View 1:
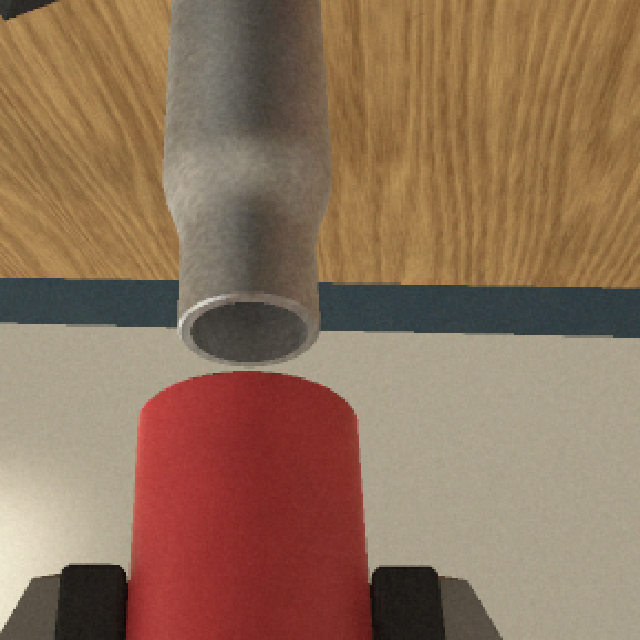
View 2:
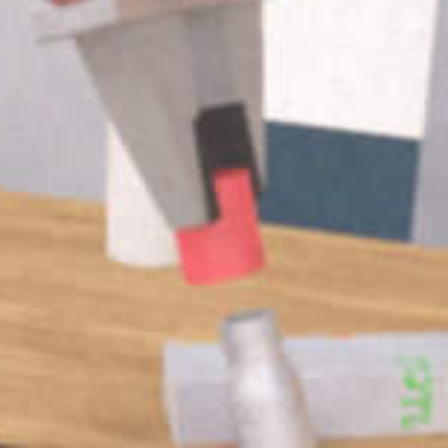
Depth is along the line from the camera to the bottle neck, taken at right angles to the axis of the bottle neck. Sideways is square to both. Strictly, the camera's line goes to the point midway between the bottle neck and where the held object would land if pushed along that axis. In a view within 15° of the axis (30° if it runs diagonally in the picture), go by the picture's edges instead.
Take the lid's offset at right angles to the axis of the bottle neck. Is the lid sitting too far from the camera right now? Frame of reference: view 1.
No
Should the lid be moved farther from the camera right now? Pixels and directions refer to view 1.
Yes
